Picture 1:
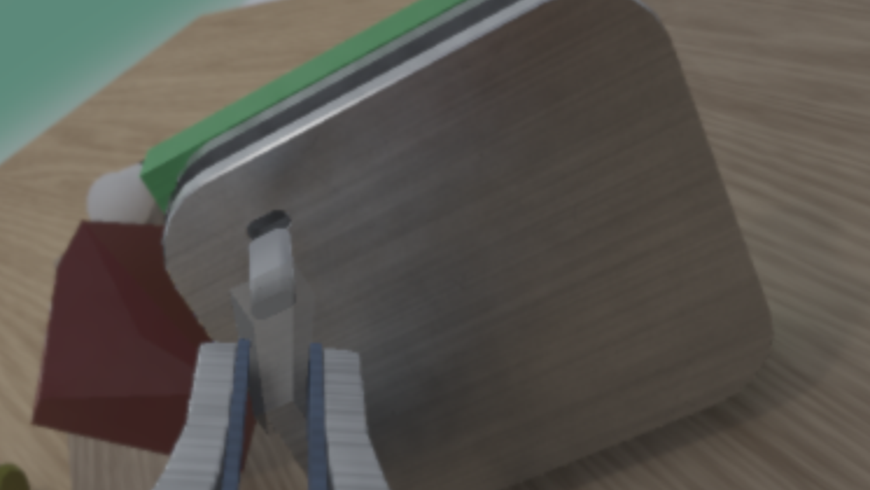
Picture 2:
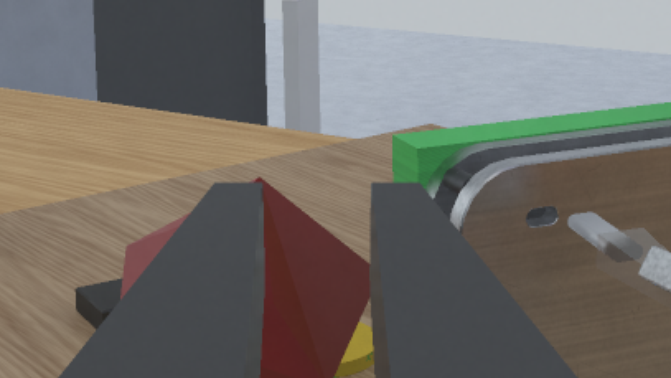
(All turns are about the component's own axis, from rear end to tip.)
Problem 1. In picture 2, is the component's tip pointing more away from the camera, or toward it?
Away
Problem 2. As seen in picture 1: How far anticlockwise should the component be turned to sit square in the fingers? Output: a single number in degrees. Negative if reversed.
-32
